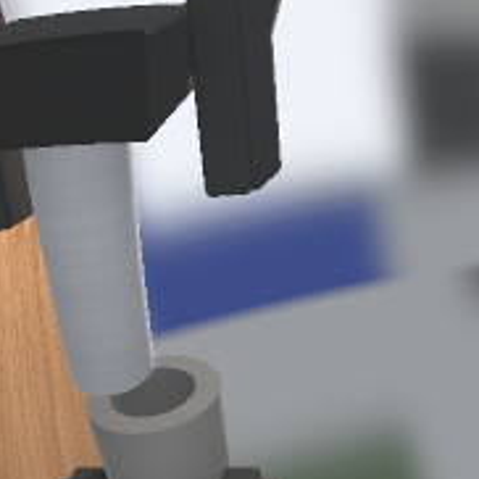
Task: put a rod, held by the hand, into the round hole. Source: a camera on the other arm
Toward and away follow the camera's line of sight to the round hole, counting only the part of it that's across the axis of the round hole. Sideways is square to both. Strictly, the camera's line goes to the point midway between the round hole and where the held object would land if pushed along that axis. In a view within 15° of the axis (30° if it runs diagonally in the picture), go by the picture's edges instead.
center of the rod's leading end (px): [113, 372]
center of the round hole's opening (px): [152, 390]
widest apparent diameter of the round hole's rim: 88 px
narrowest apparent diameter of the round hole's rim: 46 px
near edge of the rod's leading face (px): [117, 394]
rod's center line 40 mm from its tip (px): [72, 96]
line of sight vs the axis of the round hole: 58.2°
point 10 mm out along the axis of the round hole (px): [140, 330]
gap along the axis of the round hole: 3.3 mm
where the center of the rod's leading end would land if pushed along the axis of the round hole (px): [118, 391]
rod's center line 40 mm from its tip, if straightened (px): [61, 91]
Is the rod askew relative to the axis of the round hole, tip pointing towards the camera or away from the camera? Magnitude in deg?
away, 9.9°
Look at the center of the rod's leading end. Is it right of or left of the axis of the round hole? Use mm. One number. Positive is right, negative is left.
-5.0
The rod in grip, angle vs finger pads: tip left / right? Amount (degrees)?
left, 7.9°
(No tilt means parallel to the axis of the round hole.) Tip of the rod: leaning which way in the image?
Left
